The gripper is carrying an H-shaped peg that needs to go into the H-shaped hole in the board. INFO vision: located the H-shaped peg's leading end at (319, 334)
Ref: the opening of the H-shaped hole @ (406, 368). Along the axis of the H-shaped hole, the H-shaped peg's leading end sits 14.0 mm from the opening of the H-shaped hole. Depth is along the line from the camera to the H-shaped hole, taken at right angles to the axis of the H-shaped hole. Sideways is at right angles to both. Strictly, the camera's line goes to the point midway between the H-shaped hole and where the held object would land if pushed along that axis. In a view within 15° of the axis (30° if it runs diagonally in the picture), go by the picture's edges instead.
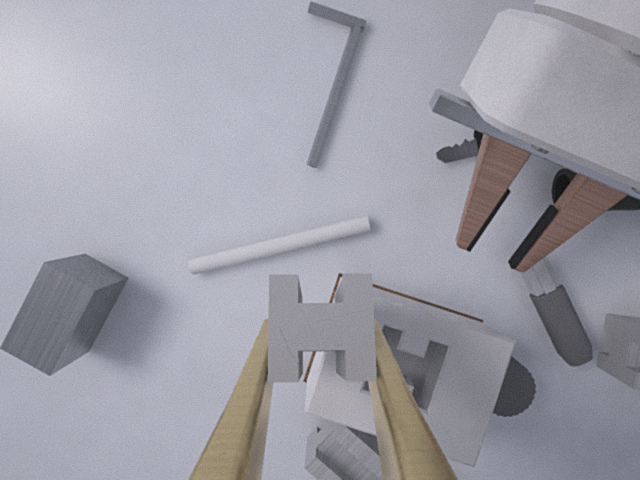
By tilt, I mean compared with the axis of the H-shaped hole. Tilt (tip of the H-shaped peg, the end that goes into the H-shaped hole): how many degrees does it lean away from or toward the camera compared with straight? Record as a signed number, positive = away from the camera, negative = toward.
14°

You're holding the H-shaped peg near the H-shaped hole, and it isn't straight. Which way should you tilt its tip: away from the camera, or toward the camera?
toward

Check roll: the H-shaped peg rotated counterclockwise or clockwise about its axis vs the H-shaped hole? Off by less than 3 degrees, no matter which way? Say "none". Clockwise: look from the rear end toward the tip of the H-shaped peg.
counterclockwise

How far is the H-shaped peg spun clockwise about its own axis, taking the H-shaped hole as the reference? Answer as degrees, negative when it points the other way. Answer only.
-19

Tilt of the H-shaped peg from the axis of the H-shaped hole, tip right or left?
left

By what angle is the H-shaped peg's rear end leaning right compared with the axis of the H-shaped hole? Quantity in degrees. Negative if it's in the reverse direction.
6

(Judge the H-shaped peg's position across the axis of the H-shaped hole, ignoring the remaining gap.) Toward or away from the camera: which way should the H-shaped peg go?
Away from the camera

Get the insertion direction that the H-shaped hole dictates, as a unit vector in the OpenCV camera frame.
[0.00, -0.01, 1.00]

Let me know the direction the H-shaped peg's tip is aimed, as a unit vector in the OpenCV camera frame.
[-0.01, 0.25, 0.97]

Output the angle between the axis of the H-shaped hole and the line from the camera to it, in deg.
20 degrees

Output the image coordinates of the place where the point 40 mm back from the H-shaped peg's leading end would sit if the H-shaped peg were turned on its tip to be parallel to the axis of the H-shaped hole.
(319, 368)

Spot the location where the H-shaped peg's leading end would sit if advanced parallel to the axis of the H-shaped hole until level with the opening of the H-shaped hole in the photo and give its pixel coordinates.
(319, 326)

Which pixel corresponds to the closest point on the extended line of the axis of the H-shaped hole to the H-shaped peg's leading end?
(413, 380)
